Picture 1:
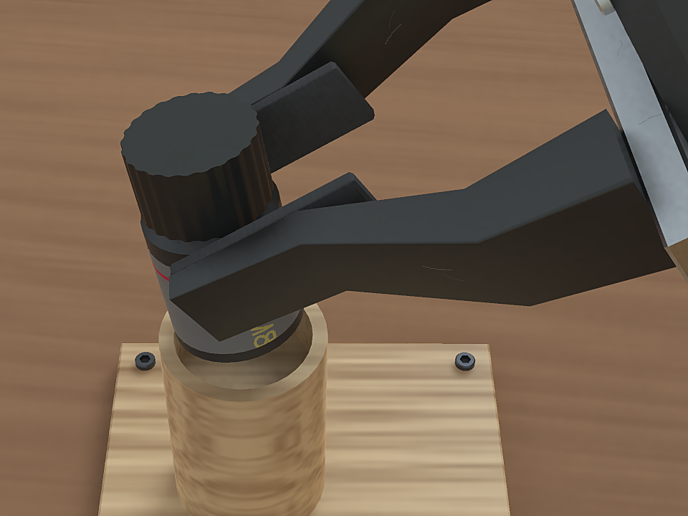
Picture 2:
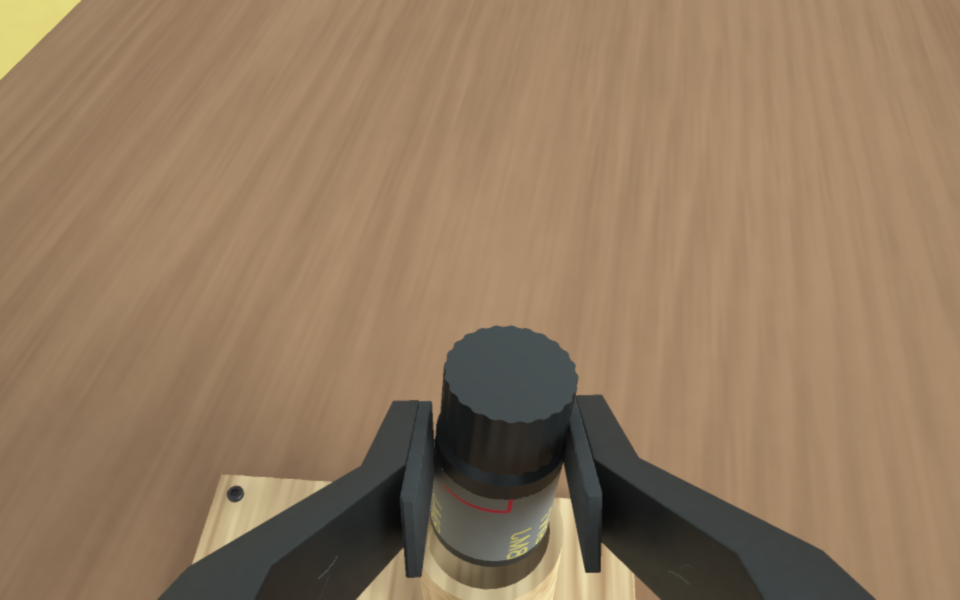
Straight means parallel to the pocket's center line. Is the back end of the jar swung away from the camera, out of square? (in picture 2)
Yes
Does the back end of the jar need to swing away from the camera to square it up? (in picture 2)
No
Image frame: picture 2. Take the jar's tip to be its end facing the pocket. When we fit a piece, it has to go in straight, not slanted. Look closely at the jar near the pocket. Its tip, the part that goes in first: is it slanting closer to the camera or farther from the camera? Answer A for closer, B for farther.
A
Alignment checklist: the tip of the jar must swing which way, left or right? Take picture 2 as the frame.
right
